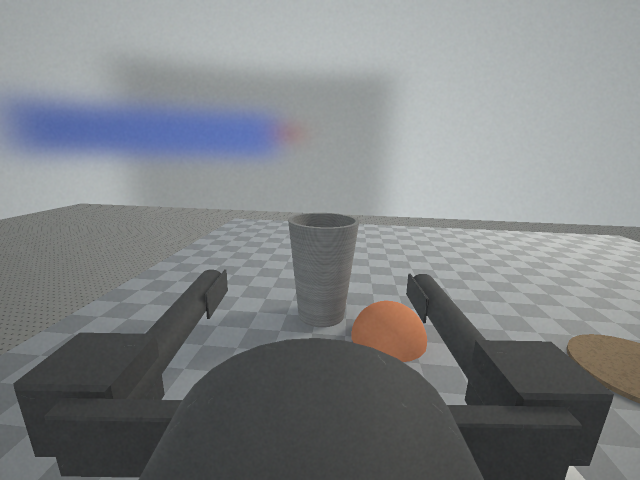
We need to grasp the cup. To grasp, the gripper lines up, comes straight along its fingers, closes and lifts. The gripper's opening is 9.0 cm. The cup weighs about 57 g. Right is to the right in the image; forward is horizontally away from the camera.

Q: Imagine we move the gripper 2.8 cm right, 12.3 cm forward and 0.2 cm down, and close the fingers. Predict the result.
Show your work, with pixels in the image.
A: Open fingertips: (298, 226) and (400, 228)
Their height above the table: 9.7 cm
Way in: a finger hits the cup at (297, 225).
Answer: A finger hits the cup on the way in.

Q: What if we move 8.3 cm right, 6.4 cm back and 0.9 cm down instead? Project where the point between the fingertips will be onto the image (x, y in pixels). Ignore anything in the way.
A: (581, 398)

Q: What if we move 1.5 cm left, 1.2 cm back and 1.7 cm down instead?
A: (285, 324)

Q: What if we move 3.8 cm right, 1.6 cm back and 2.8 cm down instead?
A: (395, 349)

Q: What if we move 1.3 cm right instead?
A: (343, 282)

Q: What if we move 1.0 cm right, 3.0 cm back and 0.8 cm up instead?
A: (342, 294)

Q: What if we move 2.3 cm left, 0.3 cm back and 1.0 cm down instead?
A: (271, 302)

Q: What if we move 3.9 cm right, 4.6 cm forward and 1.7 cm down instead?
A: (376, 277)

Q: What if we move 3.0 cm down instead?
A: (316, 334)
